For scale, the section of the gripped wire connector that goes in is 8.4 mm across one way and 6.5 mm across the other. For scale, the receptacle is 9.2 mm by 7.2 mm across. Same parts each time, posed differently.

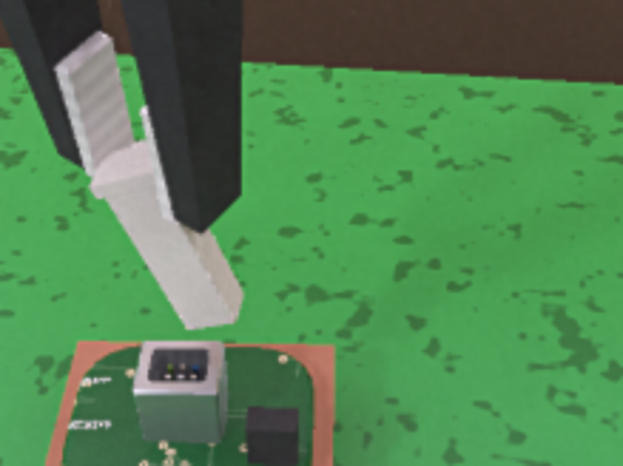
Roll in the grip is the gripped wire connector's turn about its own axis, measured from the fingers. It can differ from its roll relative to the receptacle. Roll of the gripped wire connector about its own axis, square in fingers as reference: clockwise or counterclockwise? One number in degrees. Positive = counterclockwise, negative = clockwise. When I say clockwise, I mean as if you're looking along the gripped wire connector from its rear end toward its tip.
29
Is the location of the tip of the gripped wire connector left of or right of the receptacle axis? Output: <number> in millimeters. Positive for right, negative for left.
7
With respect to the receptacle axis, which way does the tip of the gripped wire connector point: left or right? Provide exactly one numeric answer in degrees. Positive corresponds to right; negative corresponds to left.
19

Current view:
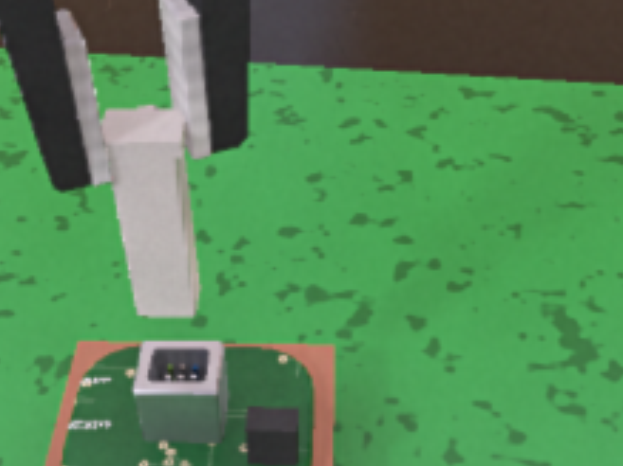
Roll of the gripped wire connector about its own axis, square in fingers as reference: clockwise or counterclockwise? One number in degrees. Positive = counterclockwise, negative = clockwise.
-24
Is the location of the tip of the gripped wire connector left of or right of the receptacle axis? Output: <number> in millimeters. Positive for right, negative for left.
0
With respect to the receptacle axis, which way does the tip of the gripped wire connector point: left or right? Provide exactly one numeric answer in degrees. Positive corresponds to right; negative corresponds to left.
0

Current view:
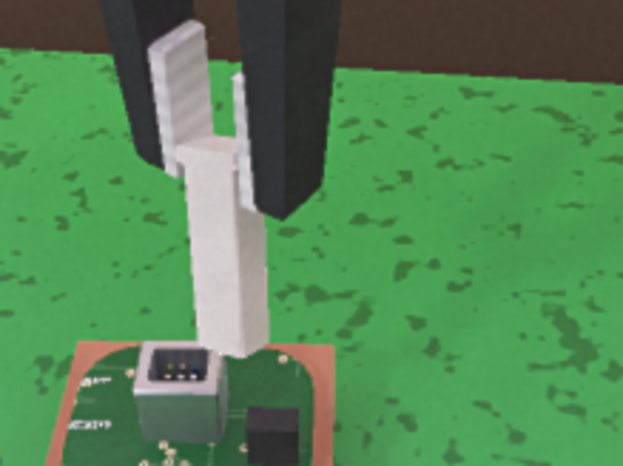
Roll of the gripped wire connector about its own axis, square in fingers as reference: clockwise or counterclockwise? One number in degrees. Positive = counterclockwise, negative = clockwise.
-2
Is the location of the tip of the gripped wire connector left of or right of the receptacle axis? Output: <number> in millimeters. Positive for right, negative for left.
8
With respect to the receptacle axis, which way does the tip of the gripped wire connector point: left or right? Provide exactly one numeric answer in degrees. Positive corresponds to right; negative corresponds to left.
-2

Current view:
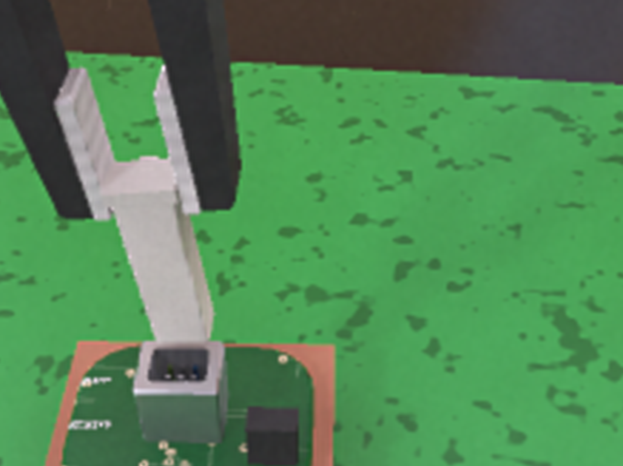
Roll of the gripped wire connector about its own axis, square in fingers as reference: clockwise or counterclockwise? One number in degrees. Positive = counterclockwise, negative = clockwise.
0
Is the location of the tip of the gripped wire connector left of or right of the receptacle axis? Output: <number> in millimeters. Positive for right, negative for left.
2
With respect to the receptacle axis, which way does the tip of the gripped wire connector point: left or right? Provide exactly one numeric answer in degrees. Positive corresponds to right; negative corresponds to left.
6
